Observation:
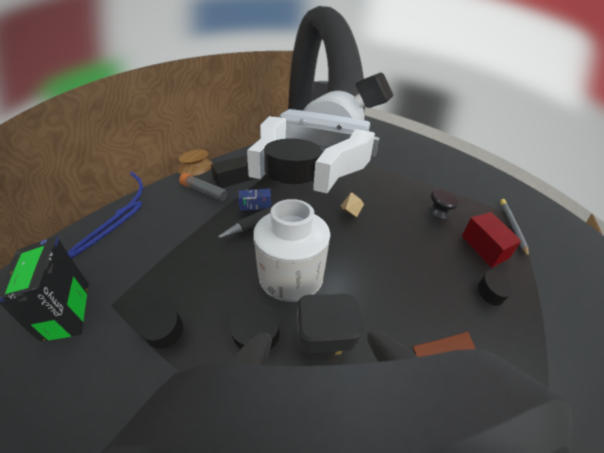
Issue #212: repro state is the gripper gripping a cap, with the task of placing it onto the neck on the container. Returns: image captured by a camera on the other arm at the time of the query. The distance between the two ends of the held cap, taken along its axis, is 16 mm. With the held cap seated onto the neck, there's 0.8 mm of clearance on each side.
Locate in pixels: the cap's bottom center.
(292, 170)
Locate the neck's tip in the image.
(292, 210)
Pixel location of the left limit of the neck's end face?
(271, 210)
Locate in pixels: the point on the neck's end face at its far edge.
(292, 199)
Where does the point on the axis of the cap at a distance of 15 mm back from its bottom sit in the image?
(293, 150)
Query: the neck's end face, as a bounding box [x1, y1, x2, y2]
[271, 199, 313, 224]
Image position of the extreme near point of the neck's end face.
(292, 224)
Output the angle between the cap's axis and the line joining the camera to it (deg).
62°
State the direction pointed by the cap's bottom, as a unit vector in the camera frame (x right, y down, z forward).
[-0.07, 0.76, 0.64]
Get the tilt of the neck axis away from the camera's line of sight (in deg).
54°
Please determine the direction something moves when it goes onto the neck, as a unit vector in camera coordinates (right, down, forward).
[-0.04, 0.77, 0.64]
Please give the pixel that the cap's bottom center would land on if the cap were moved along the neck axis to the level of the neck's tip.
(291, 209)
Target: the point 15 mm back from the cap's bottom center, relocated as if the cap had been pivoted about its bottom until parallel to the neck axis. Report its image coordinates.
(292, 150)
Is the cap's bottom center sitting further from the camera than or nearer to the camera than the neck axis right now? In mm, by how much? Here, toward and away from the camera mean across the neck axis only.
Further, 2.0 mm
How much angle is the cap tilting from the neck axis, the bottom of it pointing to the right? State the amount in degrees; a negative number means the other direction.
-1
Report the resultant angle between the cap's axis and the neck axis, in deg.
1°
